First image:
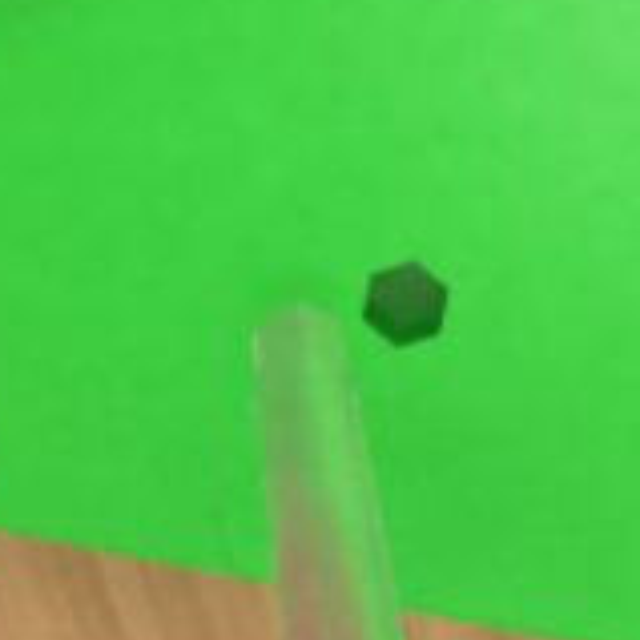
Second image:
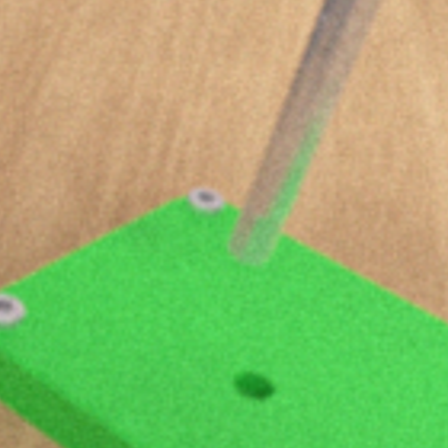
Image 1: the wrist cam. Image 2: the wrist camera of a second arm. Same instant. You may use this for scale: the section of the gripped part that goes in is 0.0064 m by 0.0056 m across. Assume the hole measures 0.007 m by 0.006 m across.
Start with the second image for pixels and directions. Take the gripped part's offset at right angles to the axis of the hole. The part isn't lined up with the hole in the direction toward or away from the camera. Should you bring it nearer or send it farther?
Nearer
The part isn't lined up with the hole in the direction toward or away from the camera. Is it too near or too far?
Too far
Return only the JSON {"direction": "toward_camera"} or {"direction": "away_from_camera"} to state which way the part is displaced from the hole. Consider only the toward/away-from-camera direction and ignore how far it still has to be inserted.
{"direction": "away_from_camera"}
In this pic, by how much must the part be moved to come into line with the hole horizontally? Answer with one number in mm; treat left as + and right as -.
-6 mm
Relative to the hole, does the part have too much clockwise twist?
No.
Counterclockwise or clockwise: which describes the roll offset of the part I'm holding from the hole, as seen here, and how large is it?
Counterclockwise, 11.2°.
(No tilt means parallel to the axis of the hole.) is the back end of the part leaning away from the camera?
no
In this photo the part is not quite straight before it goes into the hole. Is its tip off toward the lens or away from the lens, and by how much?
Away from the lens, 10.8°
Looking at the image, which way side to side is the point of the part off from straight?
Left
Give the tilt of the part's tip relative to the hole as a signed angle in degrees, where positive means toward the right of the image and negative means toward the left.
-5.6°
